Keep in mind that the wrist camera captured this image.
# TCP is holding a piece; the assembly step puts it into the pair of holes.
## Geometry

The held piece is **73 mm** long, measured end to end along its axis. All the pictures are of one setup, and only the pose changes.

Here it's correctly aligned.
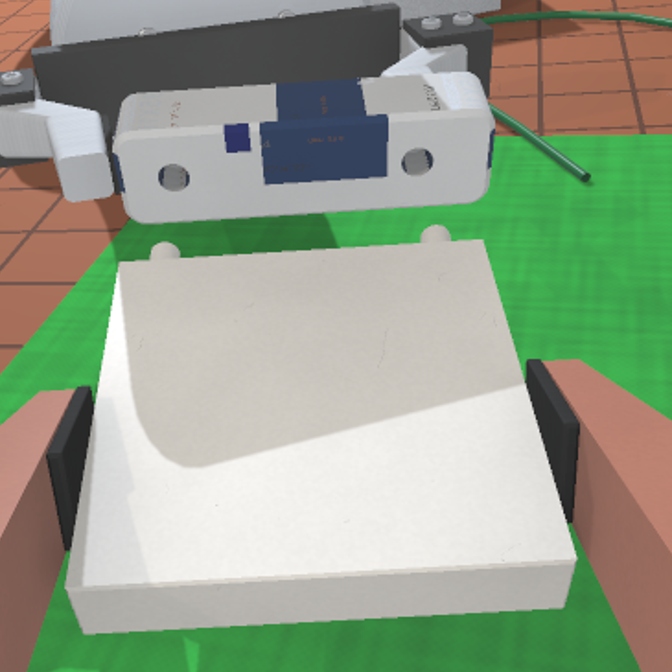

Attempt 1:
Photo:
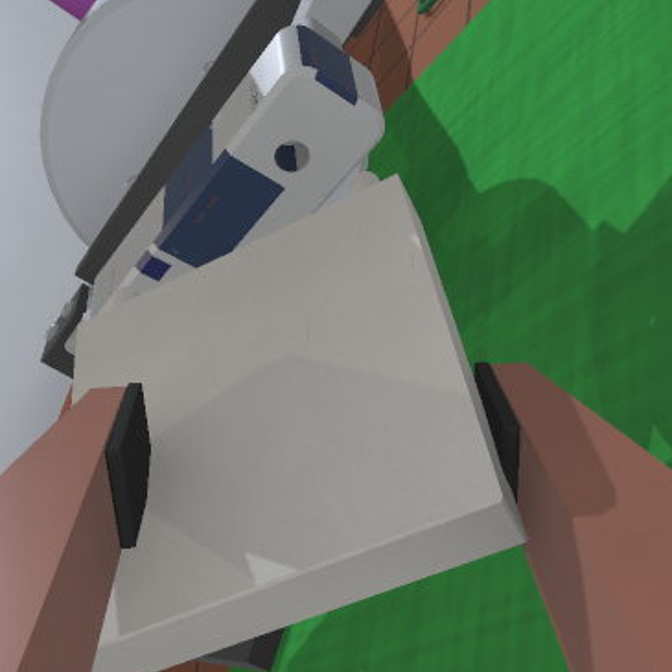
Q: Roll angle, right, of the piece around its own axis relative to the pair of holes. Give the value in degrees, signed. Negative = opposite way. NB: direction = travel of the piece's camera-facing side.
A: 27

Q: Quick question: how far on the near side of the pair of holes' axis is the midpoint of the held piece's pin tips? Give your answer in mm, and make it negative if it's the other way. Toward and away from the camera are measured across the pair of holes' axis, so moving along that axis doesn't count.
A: 7.7
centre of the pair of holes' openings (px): [216, 247]

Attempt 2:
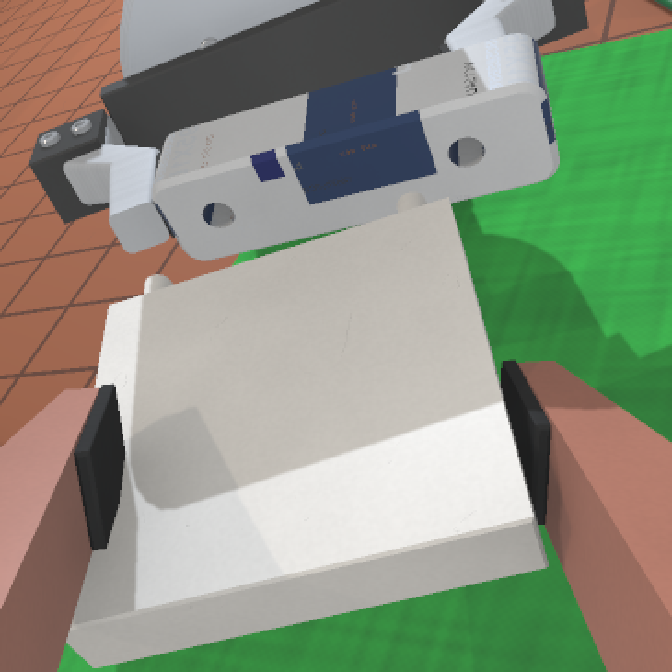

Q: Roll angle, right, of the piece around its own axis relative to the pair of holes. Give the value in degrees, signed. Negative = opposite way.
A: 1

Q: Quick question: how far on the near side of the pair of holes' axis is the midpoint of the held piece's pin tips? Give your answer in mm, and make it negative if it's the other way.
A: -4.2
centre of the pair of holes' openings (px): [336, 185]

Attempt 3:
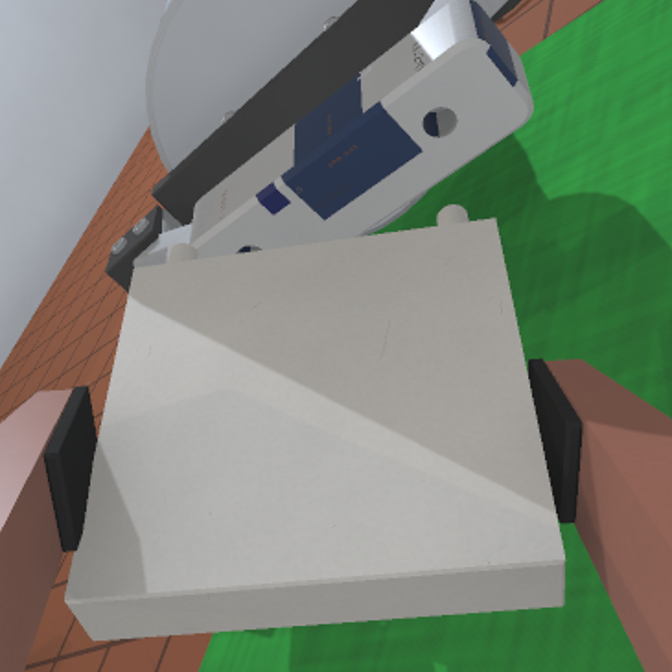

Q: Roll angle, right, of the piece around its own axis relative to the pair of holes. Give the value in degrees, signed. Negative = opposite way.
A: 31

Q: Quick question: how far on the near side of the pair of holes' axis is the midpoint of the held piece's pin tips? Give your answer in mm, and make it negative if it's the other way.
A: 5.8
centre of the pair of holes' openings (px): [339, 194]
